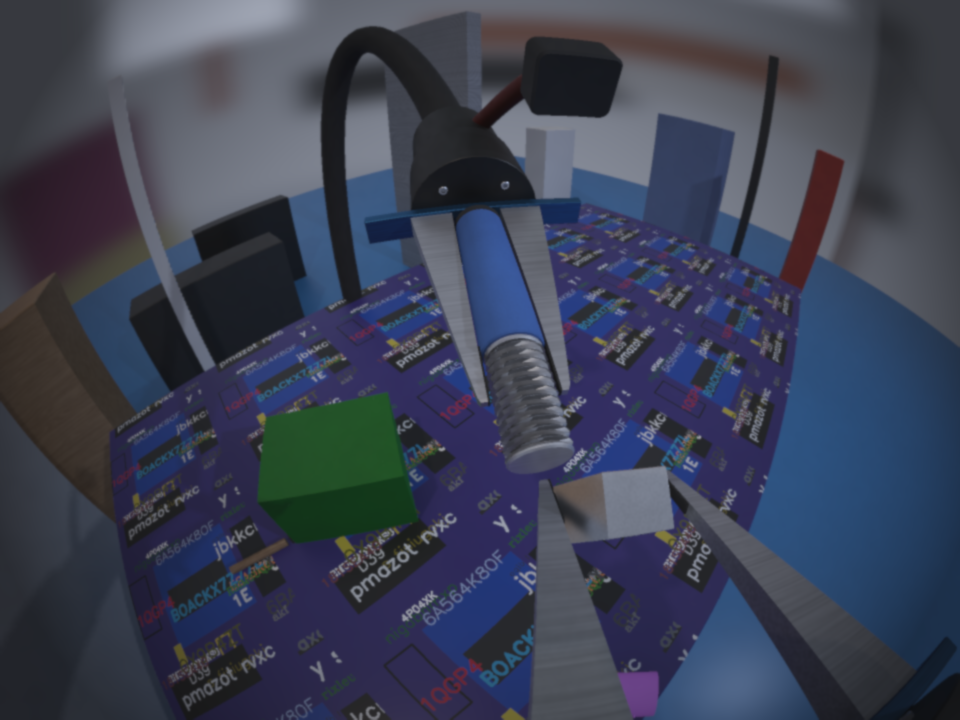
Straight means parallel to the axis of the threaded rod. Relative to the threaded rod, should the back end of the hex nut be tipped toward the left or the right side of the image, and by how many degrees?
Toward the right side, 9.8 degrees

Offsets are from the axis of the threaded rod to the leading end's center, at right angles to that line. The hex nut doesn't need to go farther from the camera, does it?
No, it doesn't.

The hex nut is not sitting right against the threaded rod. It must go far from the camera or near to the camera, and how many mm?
Near to the camera, by 17.2 mm.

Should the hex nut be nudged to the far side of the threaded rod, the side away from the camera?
No

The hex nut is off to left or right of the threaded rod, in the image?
Right

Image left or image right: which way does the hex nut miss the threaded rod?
Image right

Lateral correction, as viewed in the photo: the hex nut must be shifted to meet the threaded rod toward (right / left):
Left

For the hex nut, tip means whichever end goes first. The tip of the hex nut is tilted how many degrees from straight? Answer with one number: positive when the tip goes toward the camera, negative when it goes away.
+4.9°

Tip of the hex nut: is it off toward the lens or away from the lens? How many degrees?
Toward the lens, 4.9°

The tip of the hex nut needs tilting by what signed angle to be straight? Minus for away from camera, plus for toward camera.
-4.9°
